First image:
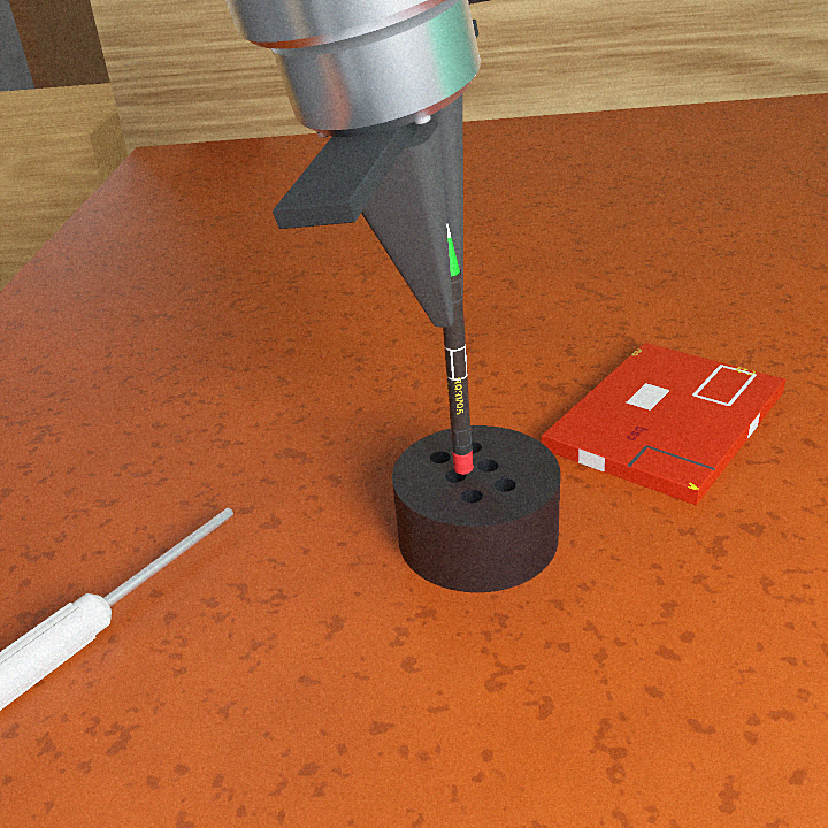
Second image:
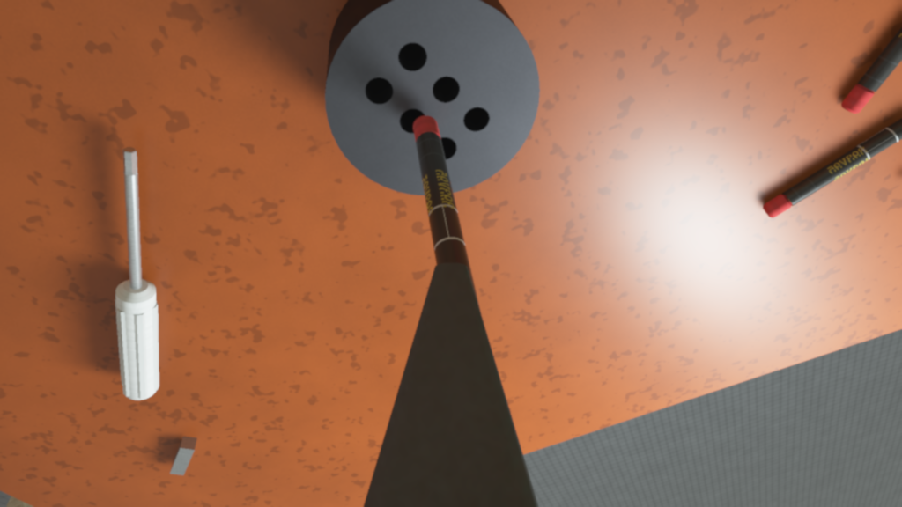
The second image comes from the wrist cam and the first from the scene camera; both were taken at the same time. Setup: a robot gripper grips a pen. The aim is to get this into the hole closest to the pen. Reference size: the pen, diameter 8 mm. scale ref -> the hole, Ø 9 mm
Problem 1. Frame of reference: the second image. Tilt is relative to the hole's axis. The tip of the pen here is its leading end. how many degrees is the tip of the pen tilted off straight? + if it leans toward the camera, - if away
+4°

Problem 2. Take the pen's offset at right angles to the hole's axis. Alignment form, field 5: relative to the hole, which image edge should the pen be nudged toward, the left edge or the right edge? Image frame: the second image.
Left edge

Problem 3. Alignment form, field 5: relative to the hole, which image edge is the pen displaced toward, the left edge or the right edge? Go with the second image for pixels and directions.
Right edge
